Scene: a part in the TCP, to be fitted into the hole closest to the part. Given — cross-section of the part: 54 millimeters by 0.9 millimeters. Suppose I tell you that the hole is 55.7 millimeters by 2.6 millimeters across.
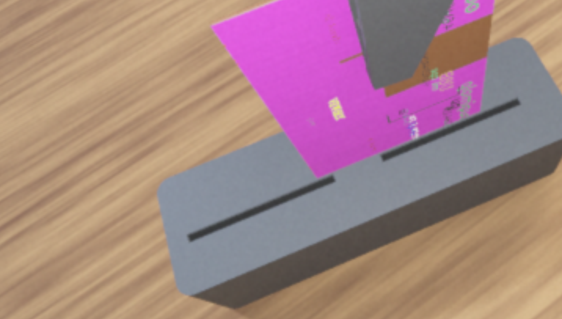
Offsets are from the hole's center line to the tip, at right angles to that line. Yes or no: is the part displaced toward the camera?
Yes

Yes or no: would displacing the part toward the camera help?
No

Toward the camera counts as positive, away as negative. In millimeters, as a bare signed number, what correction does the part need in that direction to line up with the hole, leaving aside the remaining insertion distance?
-17.1

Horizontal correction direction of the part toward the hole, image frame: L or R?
R

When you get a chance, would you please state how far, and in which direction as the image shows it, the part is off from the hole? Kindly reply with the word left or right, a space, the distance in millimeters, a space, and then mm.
left 17.9 mm

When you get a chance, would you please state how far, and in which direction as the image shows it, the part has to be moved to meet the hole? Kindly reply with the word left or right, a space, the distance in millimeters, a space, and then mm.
right 17.9 mm
